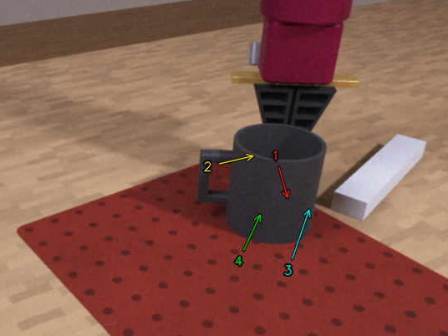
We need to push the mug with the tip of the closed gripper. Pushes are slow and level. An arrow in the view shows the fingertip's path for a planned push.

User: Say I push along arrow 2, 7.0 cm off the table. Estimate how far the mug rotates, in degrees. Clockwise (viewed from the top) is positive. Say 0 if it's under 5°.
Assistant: 0
